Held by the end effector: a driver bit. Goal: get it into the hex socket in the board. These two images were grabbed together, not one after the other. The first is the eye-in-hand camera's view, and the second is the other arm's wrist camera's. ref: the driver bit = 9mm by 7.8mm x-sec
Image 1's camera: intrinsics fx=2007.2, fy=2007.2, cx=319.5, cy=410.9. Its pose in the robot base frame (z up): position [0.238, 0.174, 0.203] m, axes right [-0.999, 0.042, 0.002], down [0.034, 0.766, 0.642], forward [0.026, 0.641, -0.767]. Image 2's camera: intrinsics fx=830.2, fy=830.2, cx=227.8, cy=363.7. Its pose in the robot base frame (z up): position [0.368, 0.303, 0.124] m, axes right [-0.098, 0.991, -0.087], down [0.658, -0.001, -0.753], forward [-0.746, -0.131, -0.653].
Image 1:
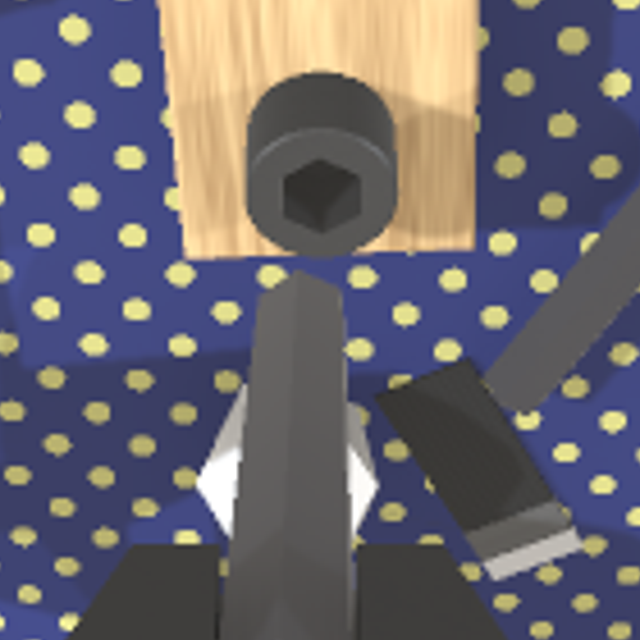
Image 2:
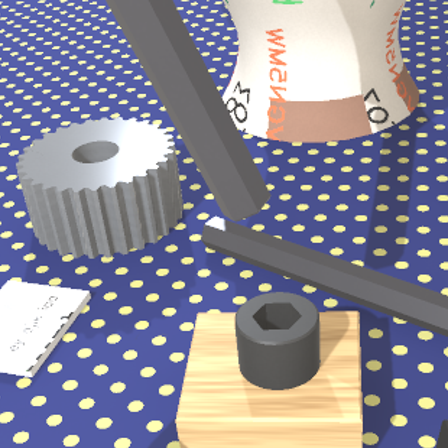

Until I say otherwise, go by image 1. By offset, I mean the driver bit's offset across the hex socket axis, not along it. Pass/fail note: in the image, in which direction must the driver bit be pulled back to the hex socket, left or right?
Right
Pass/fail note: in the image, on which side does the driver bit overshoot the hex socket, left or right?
Left
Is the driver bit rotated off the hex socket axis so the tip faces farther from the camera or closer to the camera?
farther
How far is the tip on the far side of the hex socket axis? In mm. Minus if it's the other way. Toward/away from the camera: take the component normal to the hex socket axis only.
-3
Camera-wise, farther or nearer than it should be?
Nearer
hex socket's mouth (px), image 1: (321, 196)
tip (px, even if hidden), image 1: (302, 313)
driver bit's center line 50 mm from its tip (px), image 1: (294, 505)
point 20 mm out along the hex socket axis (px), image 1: (321, 311)
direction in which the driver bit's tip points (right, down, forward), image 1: [0.00, -0.32, 0.95]
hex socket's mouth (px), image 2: (276, 316)
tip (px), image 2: (248, 207)
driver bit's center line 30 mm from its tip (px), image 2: (163, 46)
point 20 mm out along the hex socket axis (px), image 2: (271, 226)
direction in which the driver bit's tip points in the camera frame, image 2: [0.44, 0.71, 0.55]
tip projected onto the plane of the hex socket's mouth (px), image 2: (257, 321)
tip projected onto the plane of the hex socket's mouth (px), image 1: (303, 169)
